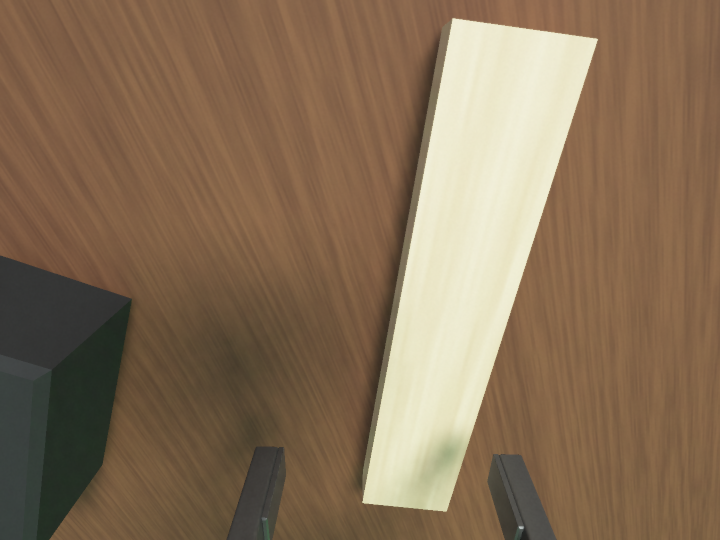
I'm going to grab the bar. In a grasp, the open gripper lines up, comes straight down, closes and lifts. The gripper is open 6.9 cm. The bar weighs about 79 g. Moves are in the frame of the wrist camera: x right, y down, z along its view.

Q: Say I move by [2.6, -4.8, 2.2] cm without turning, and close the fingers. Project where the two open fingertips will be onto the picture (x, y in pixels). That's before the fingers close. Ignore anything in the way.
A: [361, 311] and [537, 316]

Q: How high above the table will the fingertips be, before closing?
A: 0.6 cm

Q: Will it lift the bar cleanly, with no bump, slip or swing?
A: Yes
